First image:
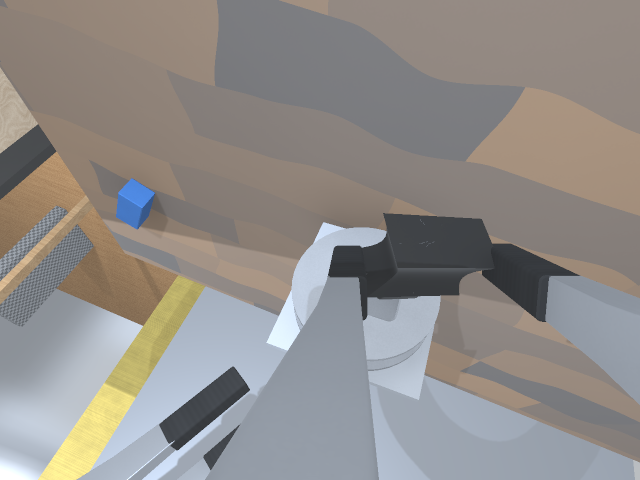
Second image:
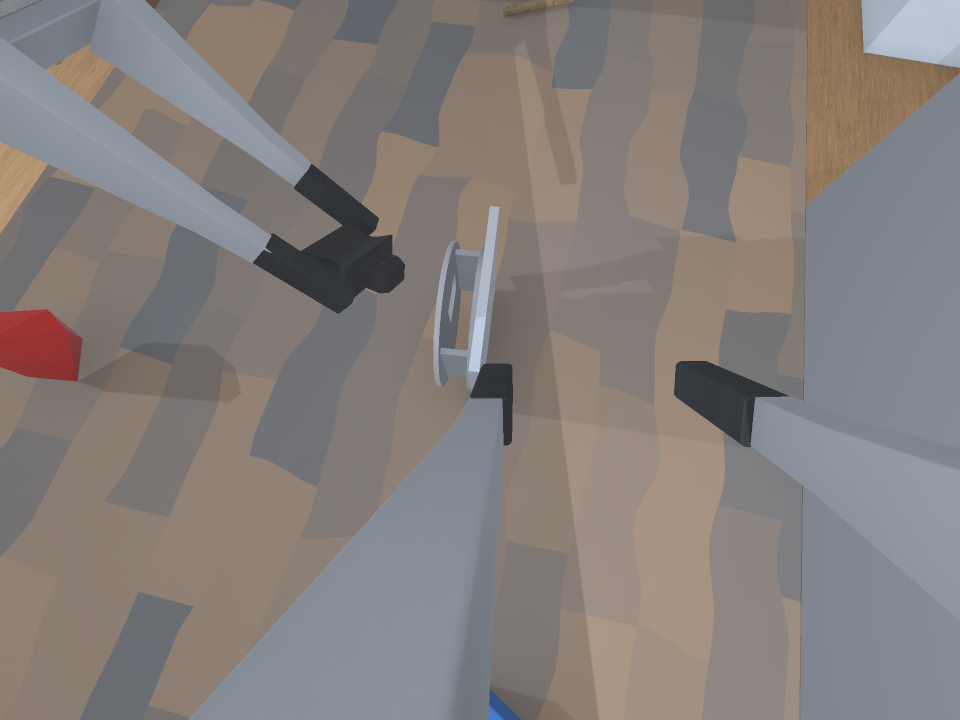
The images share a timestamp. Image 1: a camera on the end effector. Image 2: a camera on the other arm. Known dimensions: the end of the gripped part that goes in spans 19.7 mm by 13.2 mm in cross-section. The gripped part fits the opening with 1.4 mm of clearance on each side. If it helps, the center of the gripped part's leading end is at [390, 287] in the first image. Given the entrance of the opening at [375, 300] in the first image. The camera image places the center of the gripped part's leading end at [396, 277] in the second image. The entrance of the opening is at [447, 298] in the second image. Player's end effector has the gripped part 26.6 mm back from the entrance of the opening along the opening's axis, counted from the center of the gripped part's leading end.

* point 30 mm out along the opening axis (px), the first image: [382, 268]
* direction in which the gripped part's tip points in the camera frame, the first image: [-0.29, 0.50, 0.81]
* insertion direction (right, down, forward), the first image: [0.02, 0.58, 0.81]
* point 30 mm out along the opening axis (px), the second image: [390, 292]
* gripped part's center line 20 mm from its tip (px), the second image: [362, 264]
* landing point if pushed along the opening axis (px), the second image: [448, 283]
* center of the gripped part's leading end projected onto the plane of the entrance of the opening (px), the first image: [382, 313]

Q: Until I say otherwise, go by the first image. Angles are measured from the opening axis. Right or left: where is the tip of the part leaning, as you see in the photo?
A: left

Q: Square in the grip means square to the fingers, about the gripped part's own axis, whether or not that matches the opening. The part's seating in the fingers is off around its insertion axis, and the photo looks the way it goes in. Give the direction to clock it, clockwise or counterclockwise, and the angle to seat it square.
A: clockwise, 10°

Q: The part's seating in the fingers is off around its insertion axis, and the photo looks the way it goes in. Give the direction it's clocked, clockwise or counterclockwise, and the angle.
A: counterclockwise, 10°

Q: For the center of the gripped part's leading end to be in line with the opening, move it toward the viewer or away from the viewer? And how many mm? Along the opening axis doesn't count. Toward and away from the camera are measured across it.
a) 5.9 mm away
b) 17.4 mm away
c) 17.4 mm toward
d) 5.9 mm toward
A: a

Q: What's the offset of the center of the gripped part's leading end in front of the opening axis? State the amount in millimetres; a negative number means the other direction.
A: +5.9

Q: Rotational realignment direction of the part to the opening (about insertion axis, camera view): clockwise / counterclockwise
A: clockwise
